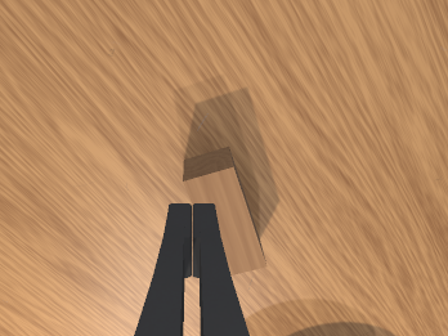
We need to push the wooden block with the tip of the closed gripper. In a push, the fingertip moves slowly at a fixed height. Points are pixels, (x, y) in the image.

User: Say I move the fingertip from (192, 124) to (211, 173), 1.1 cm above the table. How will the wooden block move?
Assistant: It slides along with almost no turn.
